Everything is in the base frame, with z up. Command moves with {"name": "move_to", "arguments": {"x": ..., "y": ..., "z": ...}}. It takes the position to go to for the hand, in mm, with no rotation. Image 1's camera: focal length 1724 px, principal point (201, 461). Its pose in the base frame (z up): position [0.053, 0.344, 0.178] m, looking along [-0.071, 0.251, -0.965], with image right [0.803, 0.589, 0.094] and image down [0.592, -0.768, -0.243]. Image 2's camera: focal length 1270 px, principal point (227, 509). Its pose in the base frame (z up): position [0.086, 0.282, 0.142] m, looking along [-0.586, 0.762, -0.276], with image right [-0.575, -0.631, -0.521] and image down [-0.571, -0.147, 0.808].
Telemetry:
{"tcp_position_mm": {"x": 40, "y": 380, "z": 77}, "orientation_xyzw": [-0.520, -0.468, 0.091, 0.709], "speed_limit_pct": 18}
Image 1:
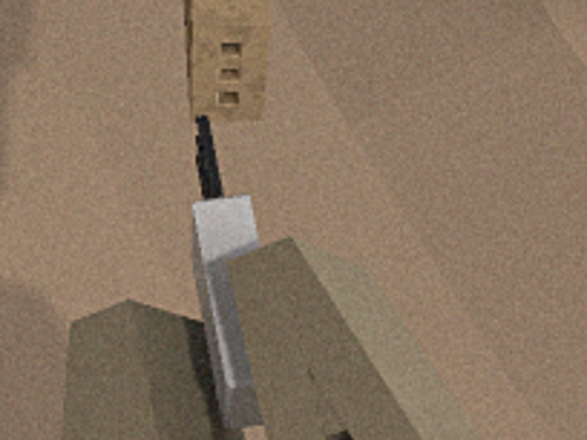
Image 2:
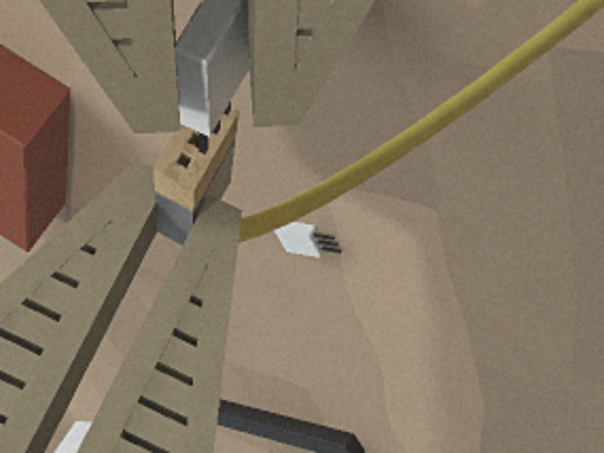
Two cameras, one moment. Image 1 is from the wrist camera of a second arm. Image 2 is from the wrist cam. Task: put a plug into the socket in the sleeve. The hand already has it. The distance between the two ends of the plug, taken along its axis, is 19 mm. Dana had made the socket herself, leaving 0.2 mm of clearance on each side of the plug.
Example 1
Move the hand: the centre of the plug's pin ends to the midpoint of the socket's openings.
{"name": "move_to", "arguments": {"x": 39, "y": 385, "z": 76}}
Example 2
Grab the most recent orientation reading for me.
[-0.520, -0.468, 0.091, 0.709]
